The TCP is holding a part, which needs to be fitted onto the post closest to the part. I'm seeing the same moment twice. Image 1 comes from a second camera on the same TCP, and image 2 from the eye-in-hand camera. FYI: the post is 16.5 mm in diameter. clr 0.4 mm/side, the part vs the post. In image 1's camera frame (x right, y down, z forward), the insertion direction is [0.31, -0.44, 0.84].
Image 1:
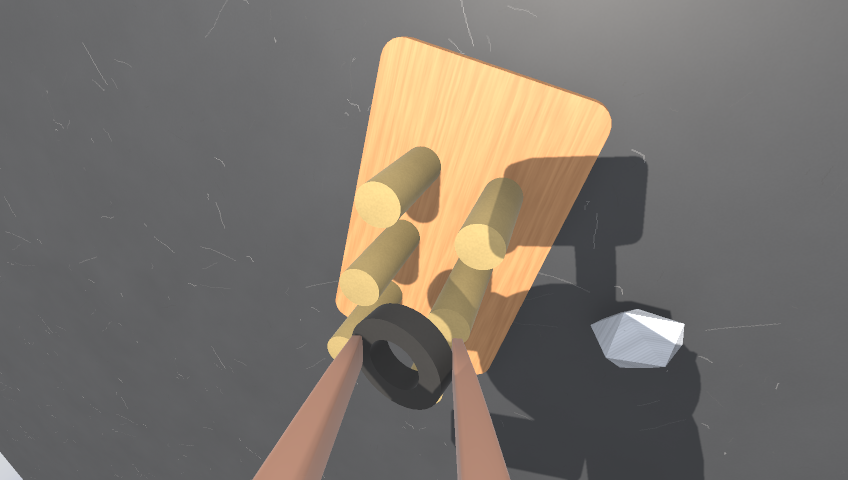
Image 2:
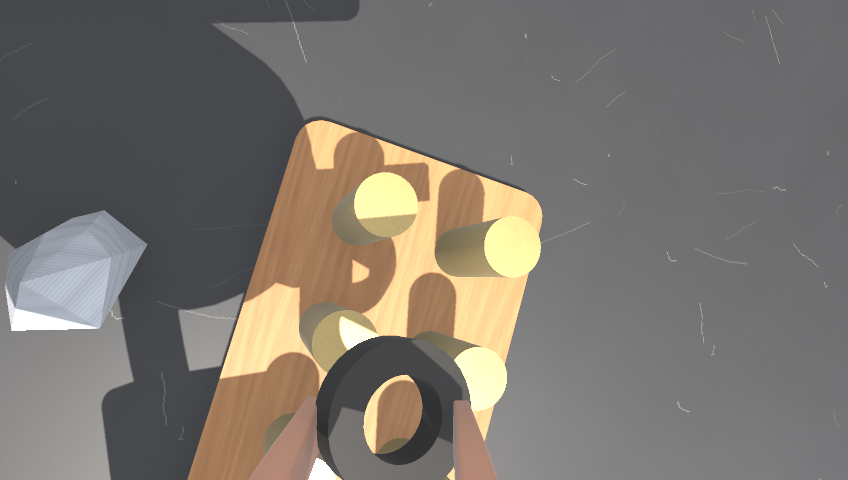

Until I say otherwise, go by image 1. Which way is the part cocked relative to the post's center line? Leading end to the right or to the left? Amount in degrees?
Right, 12°
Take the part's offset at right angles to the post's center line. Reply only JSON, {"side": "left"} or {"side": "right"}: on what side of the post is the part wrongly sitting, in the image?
{"side": "left"}
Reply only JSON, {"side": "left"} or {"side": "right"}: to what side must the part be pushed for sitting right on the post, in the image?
{"side": "right"}
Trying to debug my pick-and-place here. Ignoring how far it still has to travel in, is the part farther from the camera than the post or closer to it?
Closer
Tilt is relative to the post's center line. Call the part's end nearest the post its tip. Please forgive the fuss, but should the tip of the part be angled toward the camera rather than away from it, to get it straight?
No
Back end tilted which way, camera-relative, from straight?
Away from the camera.
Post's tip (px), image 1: (447, 327)
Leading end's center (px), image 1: (409, 347)
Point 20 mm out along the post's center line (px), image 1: (430, 366)
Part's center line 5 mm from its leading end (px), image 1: (400, 358)
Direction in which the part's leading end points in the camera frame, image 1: [0.52, -0.40, 0.75]
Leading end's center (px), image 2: (385, 411)
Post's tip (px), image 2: (345, 343)
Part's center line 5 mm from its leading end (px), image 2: (396, 416)
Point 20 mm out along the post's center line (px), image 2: (359, 354)
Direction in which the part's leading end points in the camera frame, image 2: [-0.48, 0.04, 0.87]
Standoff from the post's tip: 25 mm
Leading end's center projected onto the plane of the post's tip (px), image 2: (364, 388)
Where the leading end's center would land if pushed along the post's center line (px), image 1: (435, 299)
